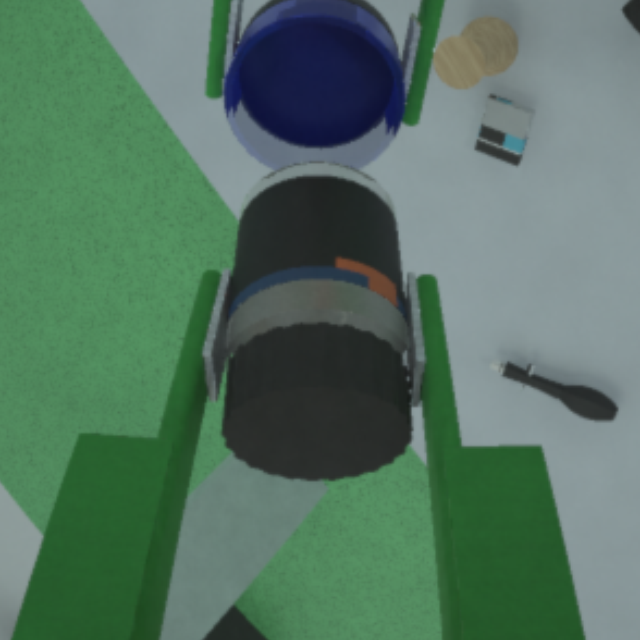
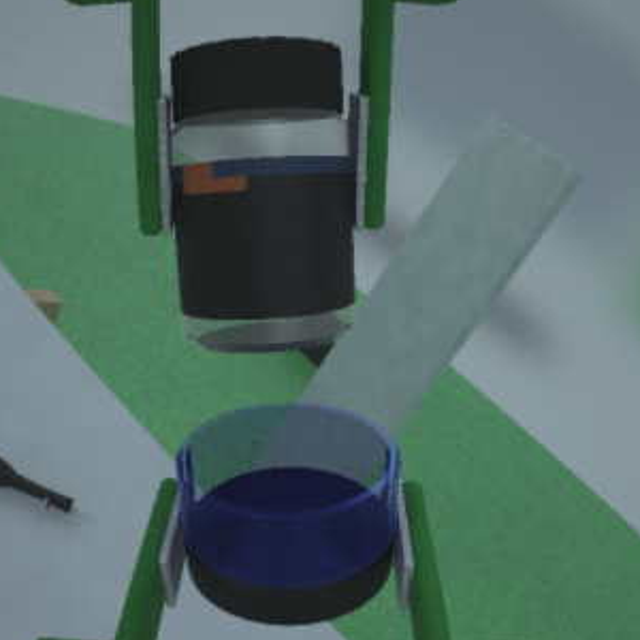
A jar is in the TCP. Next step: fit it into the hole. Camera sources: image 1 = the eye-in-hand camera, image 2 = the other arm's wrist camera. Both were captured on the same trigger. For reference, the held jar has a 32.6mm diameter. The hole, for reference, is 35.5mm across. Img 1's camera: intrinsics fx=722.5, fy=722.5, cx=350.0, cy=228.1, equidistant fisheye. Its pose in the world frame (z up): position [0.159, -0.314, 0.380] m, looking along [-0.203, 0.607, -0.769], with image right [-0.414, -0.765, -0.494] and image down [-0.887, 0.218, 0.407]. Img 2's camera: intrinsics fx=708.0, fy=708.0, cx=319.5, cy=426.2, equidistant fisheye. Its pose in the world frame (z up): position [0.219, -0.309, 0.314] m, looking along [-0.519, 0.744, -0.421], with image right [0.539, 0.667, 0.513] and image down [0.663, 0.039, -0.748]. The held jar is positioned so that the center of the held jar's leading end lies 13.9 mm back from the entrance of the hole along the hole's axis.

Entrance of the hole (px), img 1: (314, 101)
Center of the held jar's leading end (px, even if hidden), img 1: (318, 216)
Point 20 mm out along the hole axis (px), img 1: (309, 145)
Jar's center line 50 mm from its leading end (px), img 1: (317, 423)
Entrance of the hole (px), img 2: (288, 451)
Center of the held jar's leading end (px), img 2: (270, 335)
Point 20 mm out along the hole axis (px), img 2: (286, 343)
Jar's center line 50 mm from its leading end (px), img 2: (256, 69)
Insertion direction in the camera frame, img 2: [-0.01, 0.88, 0.47]
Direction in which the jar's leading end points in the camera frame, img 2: [0.04, 0.94, 0.33]
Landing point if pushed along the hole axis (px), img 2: (271, 401)
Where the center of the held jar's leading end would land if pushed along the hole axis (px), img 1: (320, 182)

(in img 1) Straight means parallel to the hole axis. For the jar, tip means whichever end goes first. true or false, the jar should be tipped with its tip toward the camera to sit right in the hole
false

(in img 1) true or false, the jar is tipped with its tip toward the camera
true

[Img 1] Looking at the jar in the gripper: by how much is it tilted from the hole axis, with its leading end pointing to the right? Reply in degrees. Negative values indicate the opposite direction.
-2

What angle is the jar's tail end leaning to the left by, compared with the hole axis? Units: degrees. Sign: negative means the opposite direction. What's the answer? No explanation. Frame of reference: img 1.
-2

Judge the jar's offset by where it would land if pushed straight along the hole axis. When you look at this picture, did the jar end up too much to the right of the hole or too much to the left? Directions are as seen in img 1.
right

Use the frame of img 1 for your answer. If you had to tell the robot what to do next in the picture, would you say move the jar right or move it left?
I'd say move it left.

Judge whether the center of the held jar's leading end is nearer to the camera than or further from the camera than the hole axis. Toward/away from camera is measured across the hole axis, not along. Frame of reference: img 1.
Further

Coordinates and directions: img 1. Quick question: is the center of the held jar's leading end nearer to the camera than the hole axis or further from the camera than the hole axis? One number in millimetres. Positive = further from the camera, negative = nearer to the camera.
19.8

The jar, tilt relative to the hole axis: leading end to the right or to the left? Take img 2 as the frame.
Right

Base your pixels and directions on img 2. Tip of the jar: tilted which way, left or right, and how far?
2° to the right
